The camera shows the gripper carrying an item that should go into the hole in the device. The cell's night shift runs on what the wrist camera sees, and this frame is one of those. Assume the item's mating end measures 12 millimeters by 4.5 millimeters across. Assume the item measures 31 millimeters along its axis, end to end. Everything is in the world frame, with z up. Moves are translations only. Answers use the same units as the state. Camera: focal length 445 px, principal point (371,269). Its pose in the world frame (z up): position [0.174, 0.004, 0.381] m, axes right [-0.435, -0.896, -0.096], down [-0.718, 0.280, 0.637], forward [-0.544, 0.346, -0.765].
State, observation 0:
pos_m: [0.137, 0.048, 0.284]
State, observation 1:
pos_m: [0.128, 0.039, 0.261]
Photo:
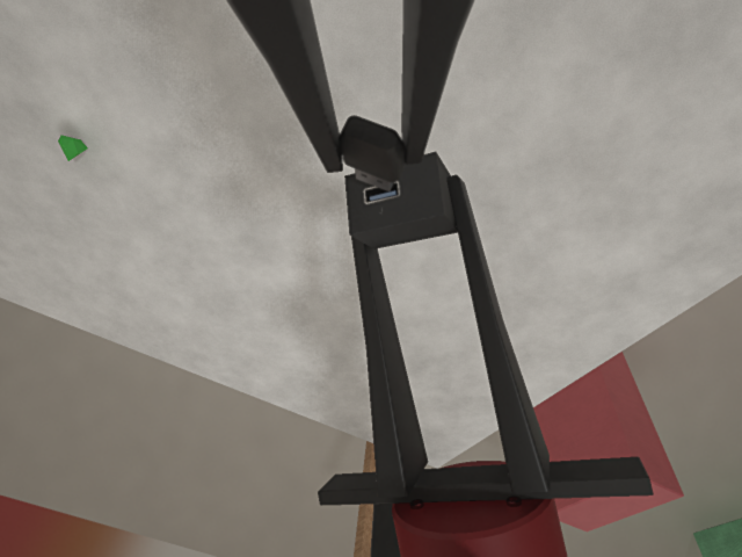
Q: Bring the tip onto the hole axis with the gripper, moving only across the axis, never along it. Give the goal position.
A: [0.128, 0.041, 0.261]

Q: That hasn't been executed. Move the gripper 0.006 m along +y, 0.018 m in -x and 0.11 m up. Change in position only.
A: [-0.018, 0.006, 0.110]

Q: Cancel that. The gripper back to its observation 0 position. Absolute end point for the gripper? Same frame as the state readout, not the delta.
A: [0.137, 0.048, 0.284]
